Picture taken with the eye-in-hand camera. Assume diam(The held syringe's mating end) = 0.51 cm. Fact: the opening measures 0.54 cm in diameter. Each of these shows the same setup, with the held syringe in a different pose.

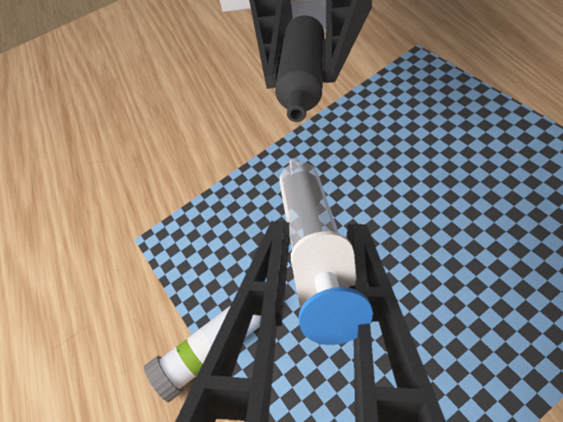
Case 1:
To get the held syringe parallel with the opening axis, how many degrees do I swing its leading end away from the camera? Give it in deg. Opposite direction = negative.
-15
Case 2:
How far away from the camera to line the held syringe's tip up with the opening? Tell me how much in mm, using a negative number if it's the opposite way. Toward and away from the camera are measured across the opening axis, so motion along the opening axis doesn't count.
-6
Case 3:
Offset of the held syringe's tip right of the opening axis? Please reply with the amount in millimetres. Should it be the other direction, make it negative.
1
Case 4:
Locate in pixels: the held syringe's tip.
(294, 162)
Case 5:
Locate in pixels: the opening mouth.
(296, 114)
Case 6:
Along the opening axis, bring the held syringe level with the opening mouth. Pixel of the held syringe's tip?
(298, 126)
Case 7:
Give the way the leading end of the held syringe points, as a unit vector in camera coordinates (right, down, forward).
[-0.09, -0.52, 0.85]

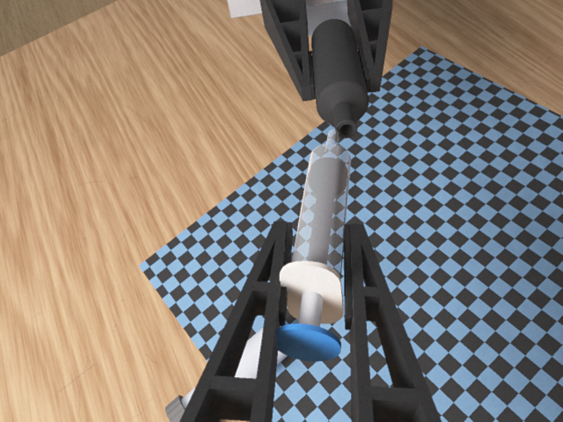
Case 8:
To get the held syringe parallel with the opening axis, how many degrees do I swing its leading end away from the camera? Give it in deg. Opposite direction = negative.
1
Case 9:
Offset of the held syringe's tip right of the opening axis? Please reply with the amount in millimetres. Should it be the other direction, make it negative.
-5
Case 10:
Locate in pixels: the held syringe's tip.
(333, 133)
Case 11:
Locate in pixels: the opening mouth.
(346, 129)
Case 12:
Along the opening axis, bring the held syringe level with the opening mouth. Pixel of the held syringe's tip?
(333, 130)
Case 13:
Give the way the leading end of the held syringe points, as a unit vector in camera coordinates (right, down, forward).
[0.16, -0.73, 0.66]

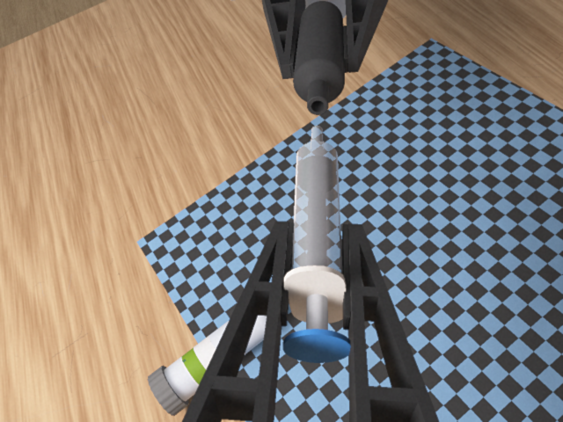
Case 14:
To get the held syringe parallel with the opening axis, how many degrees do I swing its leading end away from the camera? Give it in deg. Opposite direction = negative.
4
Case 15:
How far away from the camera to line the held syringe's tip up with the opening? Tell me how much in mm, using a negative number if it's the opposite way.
-3
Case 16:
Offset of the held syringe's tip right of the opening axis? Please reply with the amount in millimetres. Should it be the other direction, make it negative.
0
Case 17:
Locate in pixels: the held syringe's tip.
(317, 129)
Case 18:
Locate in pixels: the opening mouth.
(317, 106)
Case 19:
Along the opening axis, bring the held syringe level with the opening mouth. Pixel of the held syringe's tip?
(317, 113)
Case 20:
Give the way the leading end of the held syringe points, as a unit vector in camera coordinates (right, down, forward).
[0.05, -0.76, 0.64]

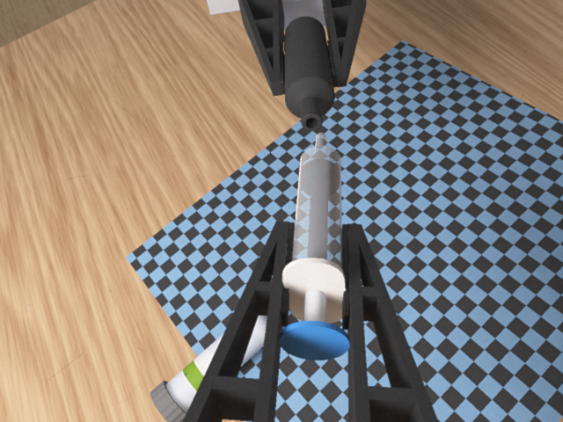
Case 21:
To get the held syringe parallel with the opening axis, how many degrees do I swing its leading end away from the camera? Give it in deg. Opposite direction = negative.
-1
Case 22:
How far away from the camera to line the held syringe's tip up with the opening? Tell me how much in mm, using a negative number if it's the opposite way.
1
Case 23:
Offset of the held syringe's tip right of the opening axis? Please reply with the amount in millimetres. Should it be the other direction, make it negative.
3
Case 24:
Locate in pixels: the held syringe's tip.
(321, 136)
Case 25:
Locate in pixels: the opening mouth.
(311, 123)
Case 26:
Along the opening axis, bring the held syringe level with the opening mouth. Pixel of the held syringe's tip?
(319, 119)
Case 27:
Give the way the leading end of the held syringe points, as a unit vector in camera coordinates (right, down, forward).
[0.08, -0.71, 0.70]

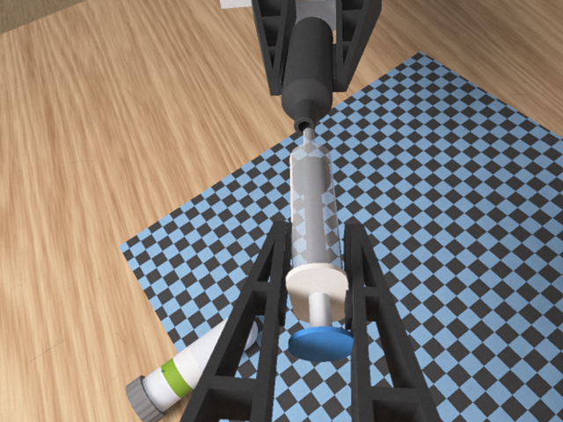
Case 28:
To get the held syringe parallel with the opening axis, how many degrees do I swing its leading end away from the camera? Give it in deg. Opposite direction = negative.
2
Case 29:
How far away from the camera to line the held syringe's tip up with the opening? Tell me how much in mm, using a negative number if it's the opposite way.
1
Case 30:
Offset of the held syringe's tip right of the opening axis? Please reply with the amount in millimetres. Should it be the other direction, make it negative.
2
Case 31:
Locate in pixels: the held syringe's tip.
(308, 132)
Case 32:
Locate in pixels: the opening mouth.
(304, 127)
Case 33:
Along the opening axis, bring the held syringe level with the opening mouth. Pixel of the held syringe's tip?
(309, 125)
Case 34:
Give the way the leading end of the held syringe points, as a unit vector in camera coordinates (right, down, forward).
[0.00, -0.75, 0.67]
